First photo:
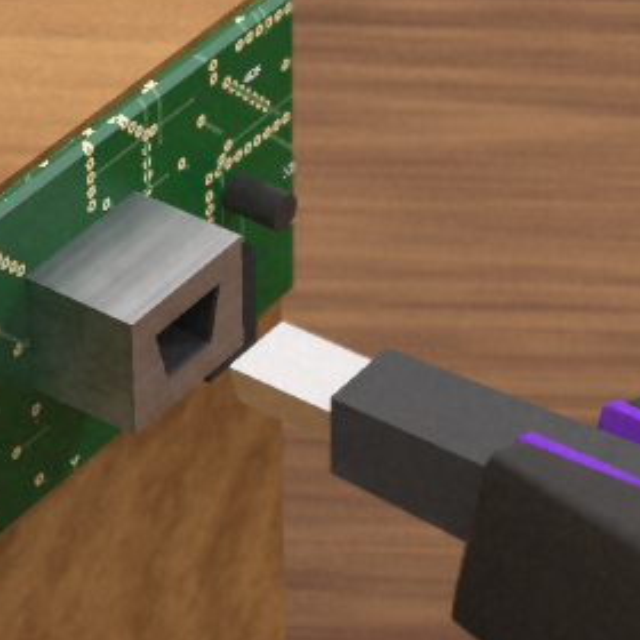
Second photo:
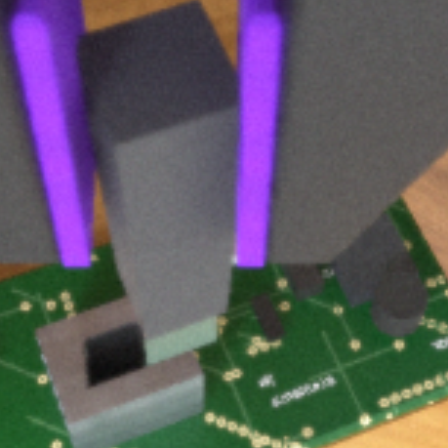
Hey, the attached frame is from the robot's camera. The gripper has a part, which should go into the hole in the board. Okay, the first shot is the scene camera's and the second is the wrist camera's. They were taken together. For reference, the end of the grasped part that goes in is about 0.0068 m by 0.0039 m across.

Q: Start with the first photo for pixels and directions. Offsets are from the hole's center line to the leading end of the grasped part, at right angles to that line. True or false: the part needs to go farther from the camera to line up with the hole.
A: True
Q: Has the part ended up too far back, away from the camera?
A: No
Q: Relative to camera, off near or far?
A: Near
